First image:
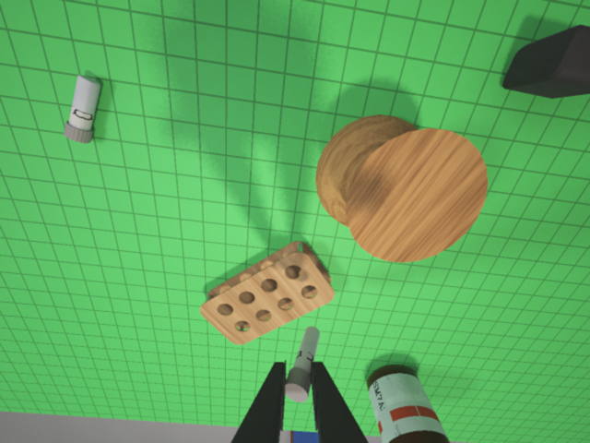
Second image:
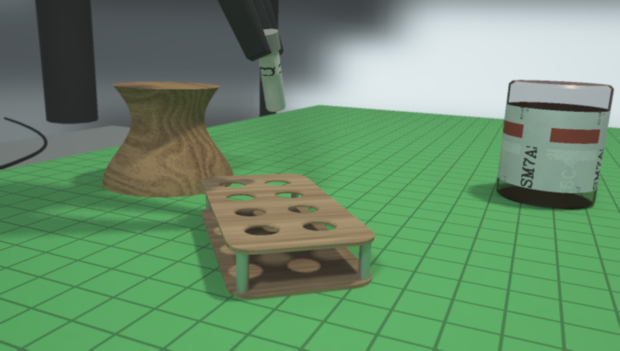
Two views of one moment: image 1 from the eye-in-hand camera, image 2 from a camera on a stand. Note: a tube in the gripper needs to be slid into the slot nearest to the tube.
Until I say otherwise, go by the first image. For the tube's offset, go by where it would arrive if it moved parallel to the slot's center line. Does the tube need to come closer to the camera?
No.
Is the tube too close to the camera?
Yes.
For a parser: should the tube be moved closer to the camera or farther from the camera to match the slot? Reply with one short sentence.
It should be moved farther from the camera.
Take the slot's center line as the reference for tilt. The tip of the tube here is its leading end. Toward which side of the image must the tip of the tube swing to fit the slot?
Left
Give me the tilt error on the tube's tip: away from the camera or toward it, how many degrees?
Away from the camera, 5°
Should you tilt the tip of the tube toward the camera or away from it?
toward
